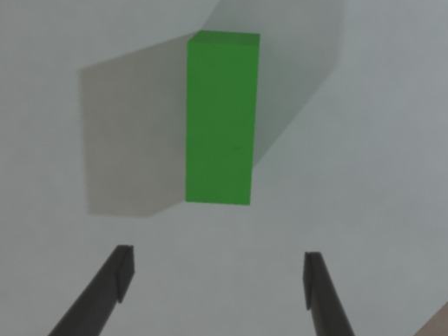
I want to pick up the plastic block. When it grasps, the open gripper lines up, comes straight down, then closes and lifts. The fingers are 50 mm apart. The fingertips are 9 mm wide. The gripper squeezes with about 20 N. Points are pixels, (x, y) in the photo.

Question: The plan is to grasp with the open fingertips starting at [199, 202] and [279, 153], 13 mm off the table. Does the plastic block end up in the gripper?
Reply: No.
